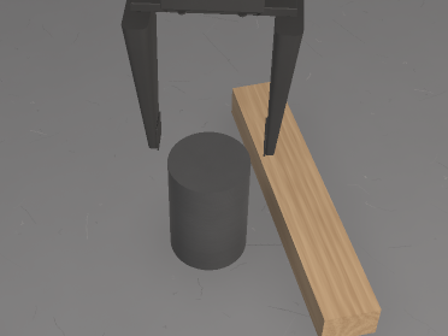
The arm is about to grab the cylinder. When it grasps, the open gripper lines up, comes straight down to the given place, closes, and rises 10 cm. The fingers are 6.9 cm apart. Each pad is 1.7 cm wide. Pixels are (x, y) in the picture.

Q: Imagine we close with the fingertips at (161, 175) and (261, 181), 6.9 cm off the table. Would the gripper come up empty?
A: No
